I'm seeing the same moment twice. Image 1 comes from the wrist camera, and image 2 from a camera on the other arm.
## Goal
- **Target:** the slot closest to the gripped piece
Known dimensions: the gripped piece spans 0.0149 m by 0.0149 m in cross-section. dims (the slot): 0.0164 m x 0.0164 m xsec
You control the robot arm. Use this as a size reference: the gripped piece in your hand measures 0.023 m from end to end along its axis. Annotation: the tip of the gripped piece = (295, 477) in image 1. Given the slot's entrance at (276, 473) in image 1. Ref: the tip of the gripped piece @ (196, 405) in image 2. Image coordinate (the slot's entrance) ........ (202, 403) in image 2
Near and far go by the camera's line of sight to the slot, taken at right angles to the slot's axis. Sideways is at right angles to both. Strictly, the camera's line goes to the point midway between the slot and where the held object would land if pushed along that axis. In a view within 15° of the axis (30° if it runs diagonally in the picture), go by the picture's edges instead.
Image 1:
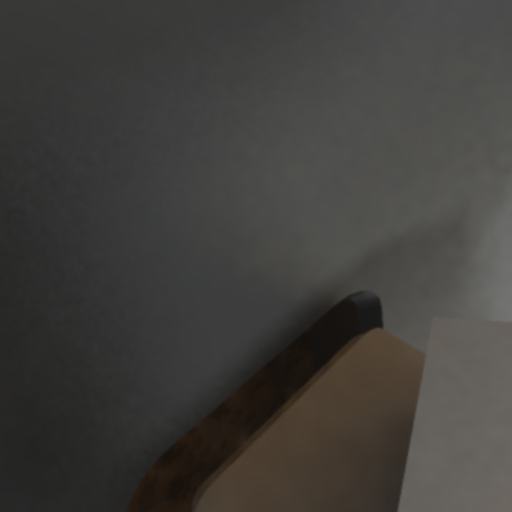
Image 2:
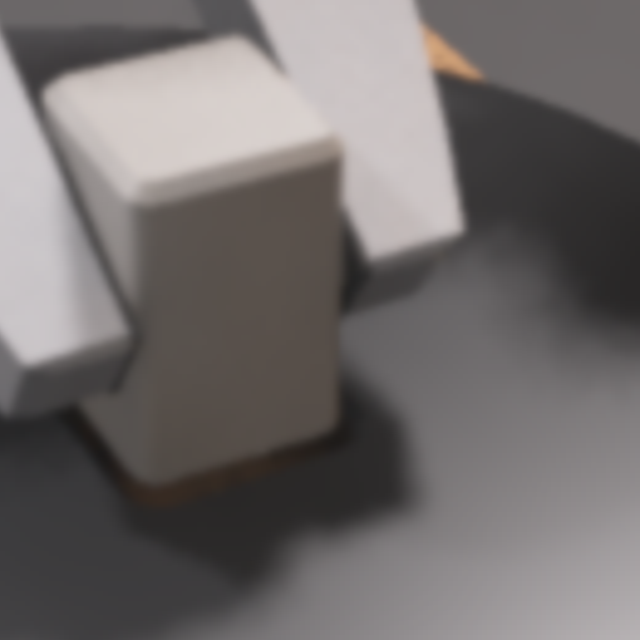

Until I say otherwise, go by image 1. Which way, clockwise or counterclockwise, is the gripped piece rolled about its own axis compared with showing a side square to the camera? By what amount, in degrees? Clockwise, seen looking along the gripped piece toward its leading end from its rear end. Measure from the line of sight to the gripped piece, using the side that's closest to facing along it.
Clockwise, 23°

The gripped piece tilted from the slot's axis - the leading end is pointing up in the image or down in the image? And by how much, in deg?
Down, 3°

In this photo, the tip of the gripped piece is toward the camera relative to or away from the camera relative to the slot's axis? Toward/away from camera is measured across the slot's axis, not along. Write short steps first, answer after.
Image 1: leading end at (295, 477), slot at (276, 473)
Image 2: leading end at (196, 405), slot at (202, 403)
Let g be the gap along the axis, d the offset away from image 1's camera, and s the offset downward in image 1
s ≈ -0.4 mm
In image 1 it looks 1.0 mm out along the axis: 0.89 g + 0.45 d = 1.0
In image 2 it looks -0.1 mm out along the axis: 0.8 g - 0.42 d + 0.42 s = -0.1
Solving: g = 0.6 mm, d = 1.0 mm
Answer: Away

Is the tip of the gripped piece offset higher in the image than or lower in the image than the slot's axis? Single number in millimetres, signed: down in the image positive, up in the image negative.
-0.4

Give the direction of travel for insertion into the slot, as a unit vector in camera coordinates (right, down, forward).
[-0.79, -0.43, 0.44]

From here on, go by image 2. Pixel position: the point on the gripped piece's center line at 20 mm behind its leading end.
(193, 153)

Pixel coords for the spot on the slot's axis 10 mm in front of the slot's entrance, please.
(194, 280)

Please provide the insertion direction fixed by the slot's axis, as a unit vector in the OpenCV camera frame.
[-0.02, 0.77, 0.64]

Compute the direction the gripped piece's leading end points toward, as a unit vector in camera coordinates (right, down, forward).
[-0.06, 0.76, 0.65]

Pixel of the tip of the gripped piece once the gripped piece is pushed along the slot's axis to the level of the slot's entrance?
(197, 412)

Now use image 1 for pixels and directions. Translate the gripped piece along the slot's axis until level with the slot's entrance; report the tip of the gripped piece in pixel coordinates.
(287, 471)

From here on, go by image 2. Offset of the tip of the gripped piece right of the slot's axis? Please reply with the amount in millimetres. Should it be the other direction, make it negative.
-0.4
